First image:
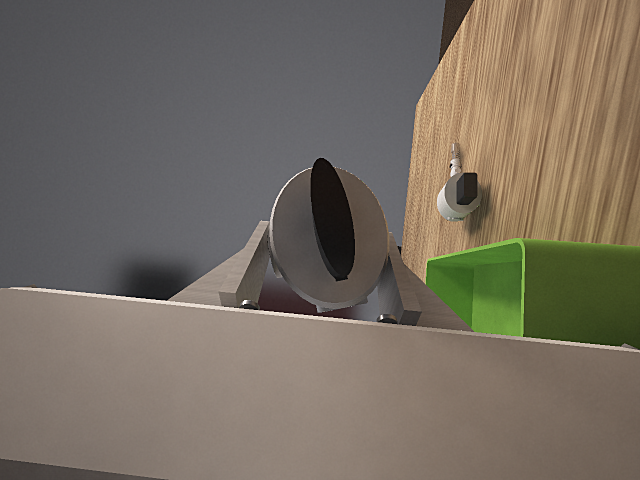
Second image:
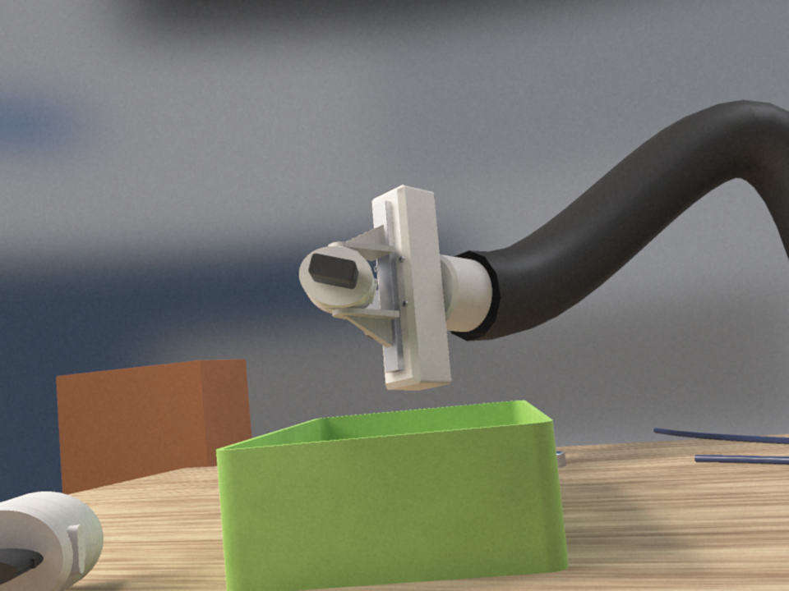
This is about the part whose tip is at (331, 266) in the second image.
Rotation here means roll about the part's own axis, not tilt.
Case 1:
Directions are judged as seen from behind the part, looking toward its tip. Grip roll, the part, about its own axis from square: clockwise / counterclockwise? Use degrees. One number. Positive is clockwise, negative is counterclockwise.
-16.6
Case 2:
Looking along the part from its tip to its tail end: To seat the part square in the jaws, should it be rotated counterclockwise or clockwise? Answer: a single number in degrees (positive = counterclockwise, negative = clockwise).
+16.6
